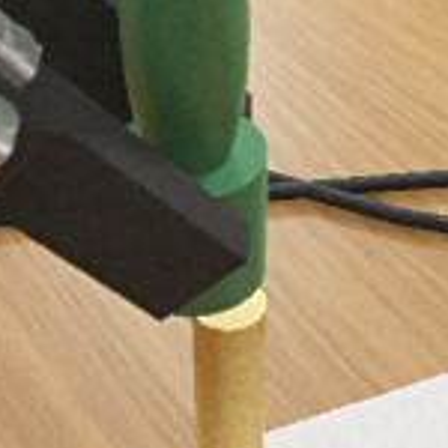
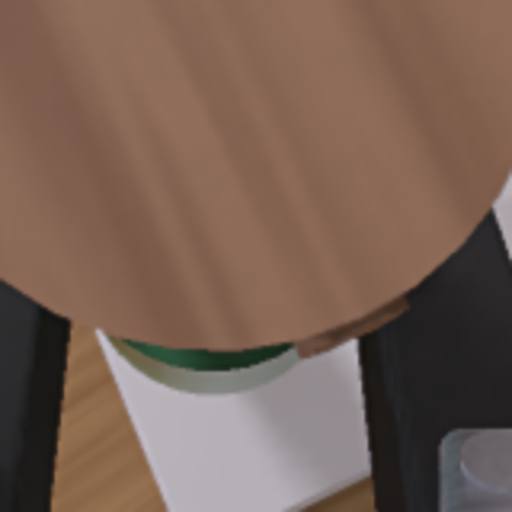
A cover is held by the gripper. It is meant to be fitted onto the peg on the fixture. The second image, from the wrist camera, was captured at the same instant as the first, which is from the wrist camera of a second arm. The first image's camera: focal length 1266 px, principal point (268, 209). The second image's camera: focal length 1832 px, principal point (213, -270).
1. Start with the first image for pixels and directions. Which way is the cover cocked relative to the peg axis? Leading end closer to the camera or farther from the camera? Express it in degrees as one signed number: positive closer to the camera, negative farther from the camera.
-3

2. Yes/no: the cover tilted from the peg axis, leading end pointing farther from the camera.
Yes

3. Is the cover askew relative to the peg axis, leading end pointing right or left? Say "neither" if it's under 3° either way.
neither

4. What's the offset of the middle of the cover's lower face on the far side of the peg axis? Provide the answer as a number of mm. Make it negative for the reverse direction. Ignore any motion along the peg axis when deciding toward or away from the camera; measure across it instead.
-1.1

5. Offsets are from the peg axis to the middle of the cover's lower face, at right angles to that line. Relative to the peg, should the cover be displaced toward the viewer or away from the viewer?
Away from the viewer
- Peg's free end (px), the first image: (228, 303)
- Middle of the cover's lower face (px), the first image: (194, 267)
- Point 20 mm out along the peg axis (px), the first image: (227, 208)
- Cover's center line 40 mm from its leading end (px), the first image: (186, 59)
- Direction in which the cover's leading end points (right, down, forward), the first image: [-0.01, 0.76, 0.65]
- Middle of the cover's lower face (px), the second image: (213, 257)
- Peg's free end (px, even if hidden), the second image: (203, 213)
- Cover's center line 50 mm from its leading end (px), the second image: (213, 144)
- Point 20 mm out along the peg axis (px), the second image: (189, 173)
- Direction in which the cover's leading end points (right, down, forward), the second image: [0.00, 0.41, 0.91]
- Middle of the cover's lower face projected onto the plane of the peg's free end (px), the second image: (218, 271)
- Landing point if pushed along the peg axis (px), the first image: (196, 309)

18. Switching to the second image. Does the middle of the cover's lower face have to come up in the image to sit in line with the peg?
Yes

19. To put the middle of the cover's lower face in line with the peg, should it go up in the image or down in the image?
Up
